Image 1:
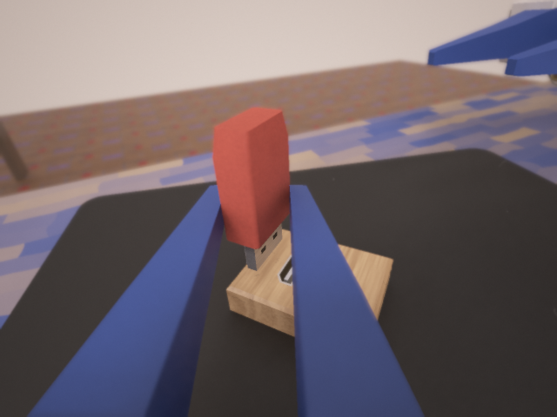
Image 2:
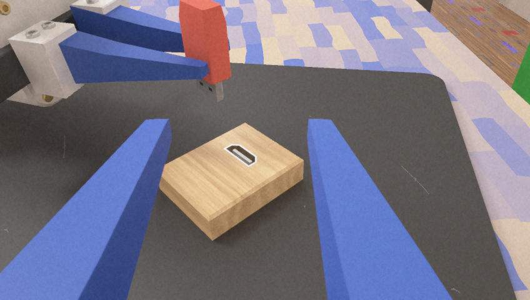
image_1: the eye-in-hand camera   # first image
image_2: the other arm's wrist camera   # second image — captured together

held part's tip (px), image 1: [263, 252]
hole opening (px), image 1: [292, 267]
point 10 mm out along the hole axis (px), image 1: [292, 245]
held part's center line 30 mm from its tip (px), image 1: [253, 148]
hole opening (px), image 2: [242, 154]
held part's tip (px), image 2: [211, 93]
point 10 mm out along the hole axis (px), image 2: [240, 134]
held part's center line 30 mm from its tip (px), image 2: [202, 20]
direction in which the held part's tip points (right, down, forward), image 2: [0.03, 0.78, 0.63]
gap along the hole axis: 20.8 mm
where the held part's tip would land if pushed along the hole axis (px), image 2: [217, 135]
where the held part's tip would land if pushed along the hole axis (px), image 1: [268, 303]

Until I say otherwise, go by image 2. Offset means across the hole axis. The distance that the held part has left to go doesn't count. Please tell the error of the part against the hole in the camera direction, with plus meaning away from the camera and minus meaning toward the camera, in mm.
+14.5 mm

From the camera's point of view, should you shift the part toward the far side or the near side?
The near side

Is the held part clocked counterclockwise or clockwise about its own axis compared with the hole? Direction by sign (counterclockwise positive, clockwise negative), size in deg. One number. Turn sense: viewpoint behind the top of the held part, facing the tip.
-1

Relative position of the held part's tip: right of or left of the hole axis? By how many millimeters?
left, 9.5 mm
